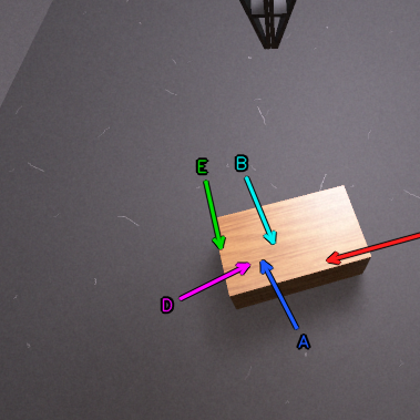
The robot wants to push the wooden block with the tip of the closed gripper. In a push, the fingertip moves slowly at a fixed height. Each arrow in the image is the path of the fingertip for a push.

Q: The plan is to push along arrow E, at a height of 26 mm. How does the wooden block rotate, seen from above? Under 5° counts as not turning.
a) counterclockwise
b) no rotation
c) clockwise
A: a
